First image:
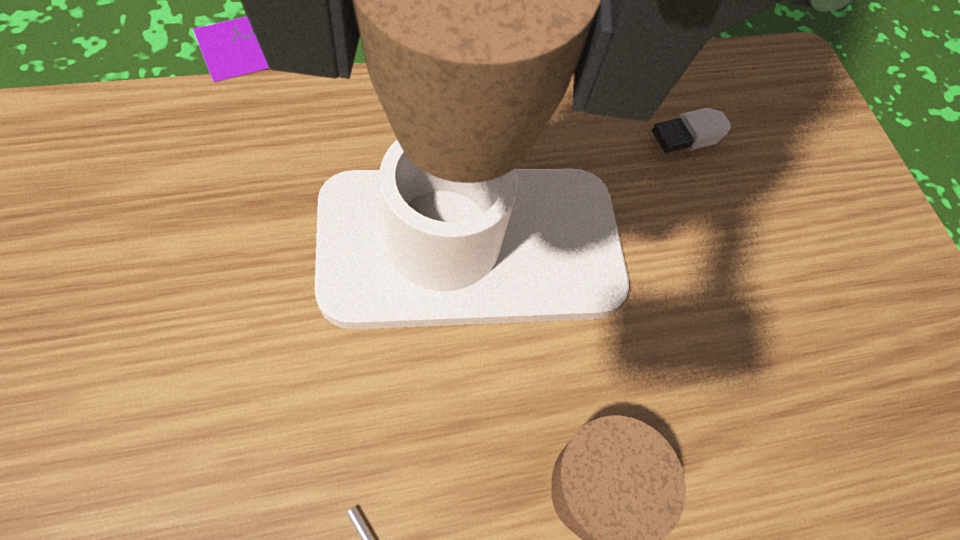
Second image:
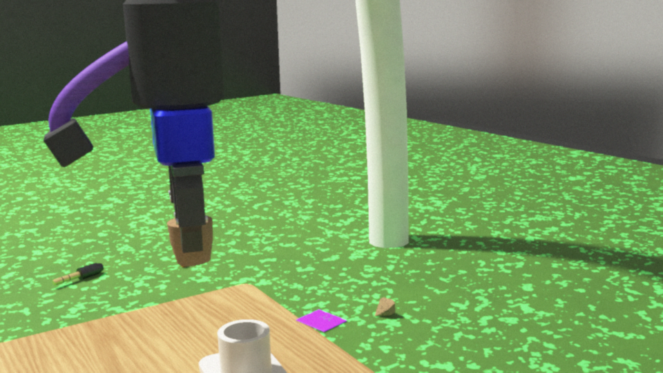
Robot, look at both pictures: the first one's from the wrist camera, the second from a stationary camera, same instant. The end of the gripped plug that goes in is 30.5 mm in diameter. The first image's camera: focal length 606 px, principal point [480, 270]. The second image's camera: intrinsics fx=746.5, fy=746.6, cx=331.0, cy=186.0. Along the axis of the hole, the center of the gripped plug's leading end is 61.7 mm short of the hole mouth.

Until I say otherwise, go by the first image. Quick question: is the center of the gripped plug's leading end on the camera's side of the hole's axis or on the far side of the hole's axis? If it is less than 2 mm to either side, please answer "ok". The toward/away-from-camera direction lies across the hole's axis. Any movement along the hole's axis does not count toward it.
camera's side
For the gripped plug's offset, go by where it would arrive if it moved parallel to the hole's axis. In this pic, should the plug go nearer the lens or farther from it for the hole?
Farther
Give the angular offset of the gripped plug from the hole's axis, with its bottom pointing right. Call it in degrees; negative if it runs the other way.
2
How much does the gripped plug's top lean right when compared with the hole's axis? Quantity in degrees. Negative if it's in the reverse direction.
-2
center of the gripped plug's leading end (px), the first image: [465, 124]
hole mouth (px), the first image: [449, 176]
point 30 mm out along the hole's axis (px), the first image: [457, 103]
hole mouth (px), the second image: [243, 330]
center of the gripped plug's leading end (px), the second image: [193, 260]
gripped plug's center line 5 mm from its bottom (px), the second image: [193, 254]
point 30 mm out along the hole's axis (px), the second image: [241, 294]
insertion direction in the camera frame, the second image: [0.02, 0.97, 0.26]
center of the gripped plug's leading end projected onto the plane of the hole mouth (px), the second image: [199, 338]
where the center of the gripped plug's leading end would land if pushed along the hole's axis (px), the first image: [444, 281]
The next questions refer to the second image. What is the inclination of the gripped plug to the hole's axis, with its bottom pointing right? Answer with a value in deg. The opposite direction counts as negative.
1
